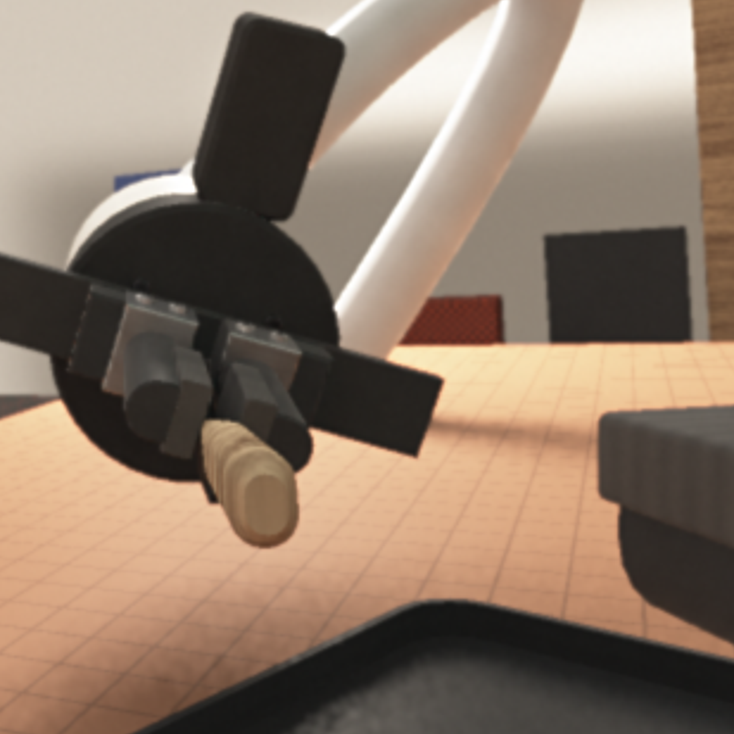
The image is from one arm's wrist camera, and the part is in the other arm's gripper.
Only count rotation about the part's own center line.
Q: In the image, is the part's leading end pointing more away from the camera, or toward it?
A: toward
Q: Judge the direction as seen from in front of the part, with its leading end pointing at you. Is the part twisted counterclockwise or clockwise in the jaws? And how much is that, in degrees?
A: 19° counterclockwise
